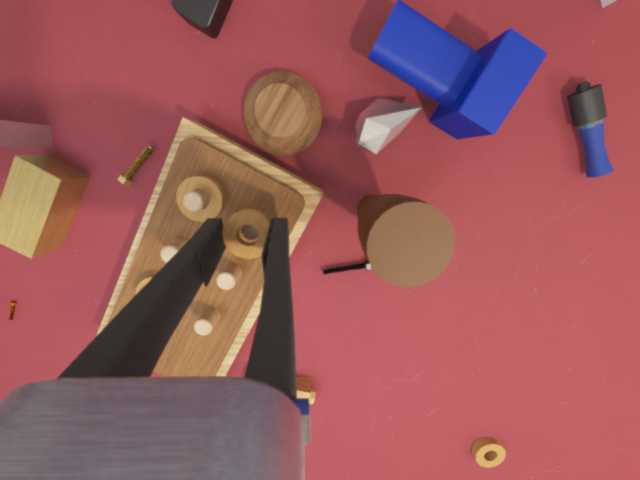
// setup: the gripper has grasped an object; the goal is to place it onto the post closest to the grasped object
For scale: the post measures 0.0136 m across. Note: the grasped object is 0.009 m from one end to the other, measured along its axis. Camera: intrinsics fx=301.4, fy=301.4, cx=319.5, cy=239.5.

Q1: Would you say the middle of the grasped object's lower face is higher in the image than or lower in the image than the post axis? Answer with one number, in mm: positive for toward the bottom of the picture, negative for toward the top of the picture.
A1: 0.2

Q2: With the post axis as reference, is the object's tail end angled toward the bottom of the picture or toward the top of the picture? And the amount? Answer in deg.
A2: 0°

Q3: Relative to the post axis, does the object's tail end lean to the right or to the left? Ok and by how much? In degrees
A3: 3° right
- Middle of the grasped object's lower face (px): [249, 232]
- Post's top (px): [250, 231]
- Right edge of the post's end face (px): [258, 231]
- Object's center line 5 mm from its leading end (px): [248, 233]
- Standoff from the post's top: 2.6 mm
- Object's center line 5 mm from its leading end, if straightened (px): [248, 233]
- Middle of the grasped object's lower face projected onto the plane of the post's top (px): [250, 231]
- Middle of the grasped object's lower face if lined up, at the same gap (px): [249, 231]
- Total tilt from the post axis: 3°
